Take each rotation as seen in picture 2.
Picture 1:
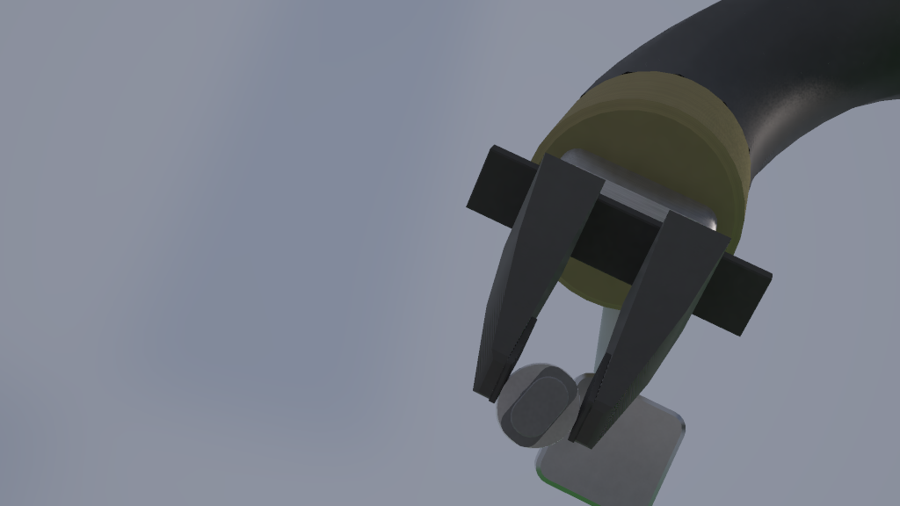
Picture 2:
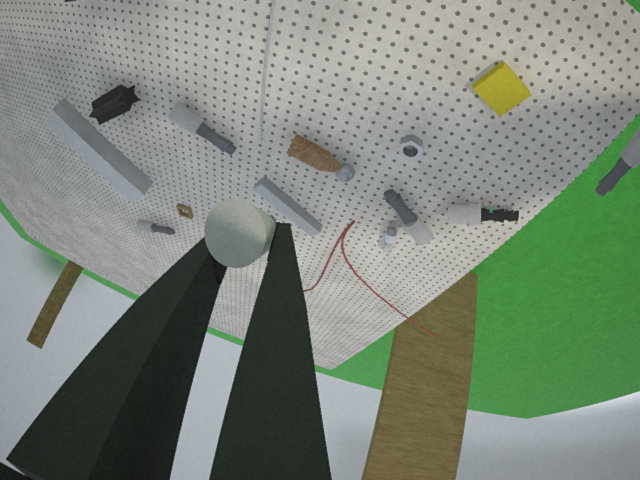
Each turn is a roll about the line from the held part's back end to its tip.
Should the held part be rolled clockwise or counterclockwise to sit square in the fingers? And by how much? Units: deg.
Clockwise, 15.3°

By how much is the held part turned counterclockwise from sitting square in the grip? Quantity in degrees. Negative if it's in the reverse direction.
15.3
